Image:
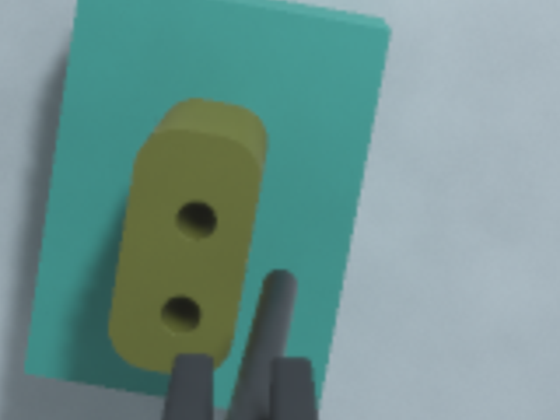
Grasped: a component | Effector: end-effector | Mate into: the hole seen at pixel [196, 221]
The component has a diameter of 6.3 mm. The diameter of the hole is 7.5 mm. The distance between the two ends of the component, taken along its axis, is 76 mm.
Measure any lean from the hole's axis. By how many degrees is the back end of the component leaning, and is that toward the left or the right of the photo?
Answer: 3°, toward the left.

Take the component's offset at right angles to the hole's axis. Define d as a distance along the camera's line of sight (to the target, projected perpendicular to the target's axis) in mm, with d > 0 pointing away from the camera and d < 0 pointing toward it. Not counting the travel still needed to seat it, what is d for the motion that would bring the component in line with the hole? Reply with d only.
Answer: -4.7

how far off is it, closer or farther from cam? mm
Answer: farther, 4.7 mm

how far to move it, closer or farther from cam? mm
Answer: closer, 4.7 mm

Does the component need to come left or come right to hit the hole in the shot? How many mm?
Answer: Left, 17.3 mm

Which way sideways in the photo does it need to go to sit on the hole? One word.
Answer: left

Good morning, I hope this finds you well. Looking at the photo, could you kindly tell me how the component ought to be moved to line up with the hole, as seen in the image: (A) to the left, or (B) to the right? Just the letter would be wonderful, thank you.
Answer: A

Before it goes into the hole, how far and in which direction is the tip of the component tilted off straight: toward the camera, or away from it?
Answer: 6° toward the camera

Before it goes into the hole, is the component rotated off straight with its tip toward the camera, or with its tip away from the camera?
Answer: It's rotated with its tip toward the camera.
